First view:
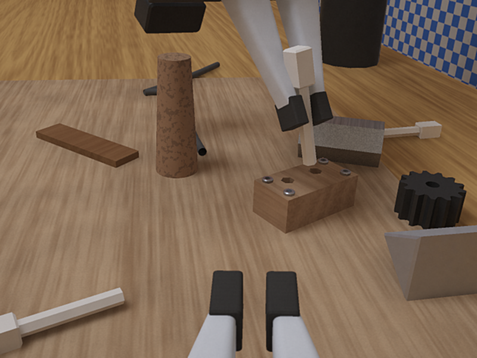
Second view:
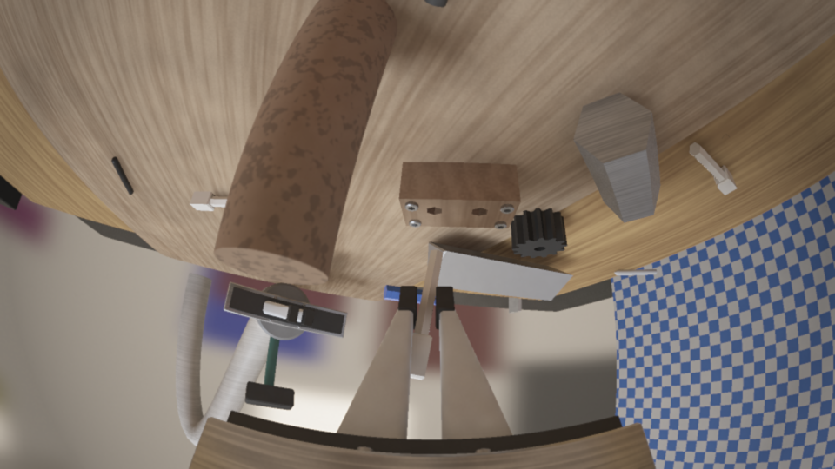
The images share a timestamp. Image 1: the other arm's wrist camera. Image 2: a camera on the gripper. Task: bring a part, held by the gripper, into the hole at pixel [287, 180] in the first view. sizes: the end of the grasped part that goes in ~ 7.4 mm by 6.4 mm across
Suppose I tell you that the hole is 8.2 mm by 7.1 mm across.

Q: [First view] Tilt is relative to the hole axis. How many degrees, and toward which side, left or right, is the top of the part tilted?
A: 11 degrees, left

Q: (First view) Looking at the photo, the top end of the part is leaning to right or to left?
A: left

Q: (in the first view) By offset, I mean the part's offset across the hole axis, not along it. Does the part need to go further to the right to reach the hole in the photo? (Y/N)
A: N

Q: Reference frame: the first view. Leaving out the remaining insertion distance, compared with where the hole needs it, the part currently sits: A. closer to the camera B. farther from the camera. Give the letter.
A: A

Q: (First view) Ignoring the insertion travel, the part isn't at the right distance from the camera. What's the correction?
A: Move it farther from the camera.

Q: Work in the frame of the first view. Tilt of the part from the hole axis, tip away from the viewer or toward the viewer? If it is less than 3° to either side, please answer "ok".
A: ok
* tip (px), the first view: [309, 163]
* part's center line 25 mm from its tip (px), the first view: [305, 119]
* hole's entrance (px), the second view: [434, 210]
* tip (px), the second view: [436, 252]
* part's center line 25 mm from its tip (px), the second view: [428, 298]
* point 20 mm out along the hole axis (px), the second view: [432, 249]
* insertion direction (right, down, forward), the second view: [0.06, -0.92, 0.39]
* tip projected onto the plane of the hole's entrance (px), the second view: [437, 223]
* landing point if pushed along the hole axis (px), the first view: [307, 189]

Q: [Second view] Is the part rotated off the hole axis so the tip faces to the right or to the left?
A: right

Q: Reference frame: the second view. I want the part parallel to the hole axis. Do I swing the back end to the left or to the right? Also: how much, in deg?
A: 7° right

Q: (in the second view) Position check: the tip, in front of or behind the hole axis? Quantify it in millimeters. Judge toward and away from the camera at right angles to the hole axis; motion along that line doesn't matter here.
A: 14.6 mm behind

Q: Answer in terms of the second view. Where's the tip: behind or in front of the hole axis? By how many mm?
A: 14.6 mm behind
